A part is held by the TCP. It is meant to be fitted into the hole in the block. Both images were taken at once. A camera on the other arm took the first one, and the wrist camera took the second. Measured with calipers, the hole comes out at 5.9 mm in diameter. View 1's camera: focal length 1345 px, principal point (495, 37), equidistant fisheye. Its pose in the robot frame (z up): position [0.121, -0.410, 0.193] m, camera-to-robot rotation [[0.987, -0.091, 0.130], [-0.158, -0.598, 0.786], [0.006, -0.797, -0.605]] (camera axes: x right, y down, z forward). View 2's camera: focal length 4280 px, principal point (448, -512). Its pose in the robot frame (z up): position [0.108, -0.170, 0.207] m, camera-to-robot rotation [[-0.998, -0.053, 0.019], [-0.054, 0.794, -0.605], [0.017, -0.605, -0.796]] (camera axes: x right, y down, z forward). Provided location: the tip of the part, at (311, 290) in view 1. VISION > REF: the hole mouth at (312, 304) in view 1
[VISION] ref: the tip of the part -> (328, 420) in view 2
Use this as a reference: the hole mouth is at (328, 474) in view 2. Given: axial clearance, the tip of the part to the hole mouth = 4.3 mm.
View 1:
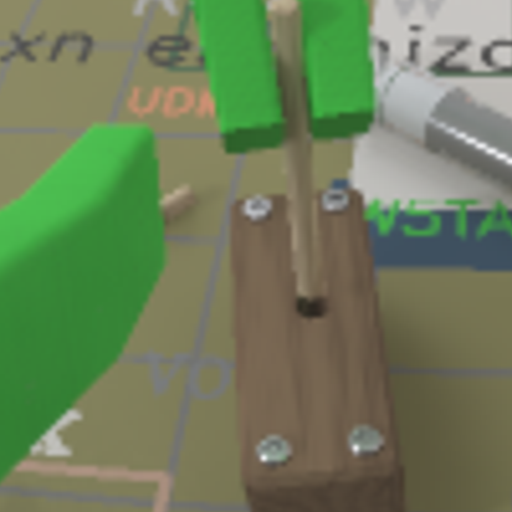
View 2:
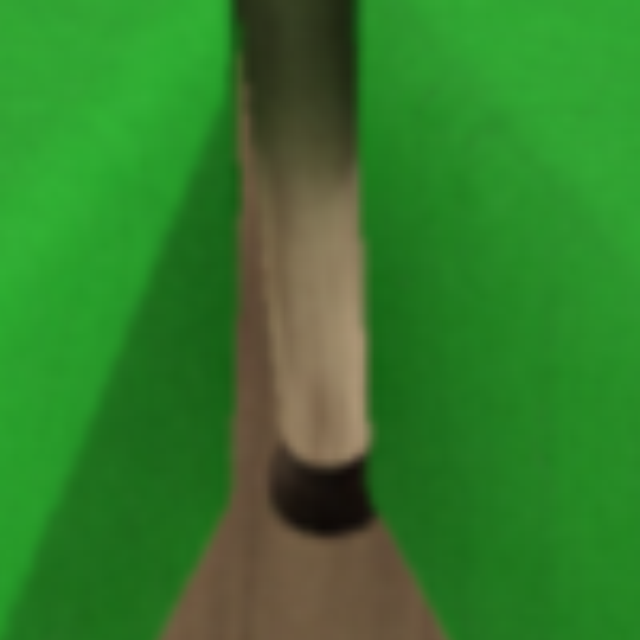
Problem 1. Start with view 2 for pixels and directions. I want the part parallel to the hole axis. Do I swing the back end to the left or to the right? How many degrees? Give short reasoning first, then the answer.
Leading end at (328, 420)
30 mm back along its center line: (306, 143)
If it were straight, that would be at (324, 101)
The difference has a component of 18.1 px to the left
At about 24.75 px/mm, that's 18.1 / 24.75 = 0.7 mm
Its back end leans asin(0.7 / 30) = 1° that way, so its leading end points to the right
=> 1 deg right

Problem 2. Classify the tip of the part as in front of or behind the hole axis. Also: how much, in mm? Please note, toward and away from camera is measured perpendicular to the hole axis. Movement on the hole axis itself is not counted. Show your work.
View 2: leading end at (328, 420), hole at (328, 474)
View 1: leading end at (311, 290), hole at (312, 304)
Let g be the gap along the axis, d the offset away from view 2's camera, and s the offset to the right in view 2
s ≈ 0.0 mm
In view 2 it looks 2.4 mm out along the axis: 0.41 g + 0.91 d = 2.4
In view 1 it looks 2.3 mm out along the axis: 0.67 g - 0.74 d - 0.03 s = 2.3
Solving: g = 4.2 mm, d = 0.7 mm
=> 0.7 mm behind

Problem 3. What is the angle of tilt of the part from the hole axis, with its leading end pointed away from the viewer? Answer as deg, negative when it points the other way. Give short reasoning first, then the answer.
If it were straight, the part would be seen about 25° from end-on
It's seen about 21° from end-on
Its back end leans 25 - 21 = 4° toward the viewer, so its leading end points away from the viewer
=> 4
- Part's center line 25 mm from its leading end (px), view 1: (299, 176)
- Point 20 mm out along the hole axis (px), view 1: (302, 222)
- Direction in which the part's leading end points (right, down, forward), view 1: [-0.01, 0.84, 0.55]
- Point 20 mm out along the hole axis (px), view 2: (326, 279)
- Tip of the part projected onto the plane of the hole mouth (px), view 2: (328, 460)
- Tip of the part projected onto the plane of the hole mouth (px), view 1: (313, 307)

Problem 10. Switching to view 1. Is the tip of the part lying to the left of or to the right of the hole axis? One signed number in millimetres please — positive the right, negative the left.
0.0
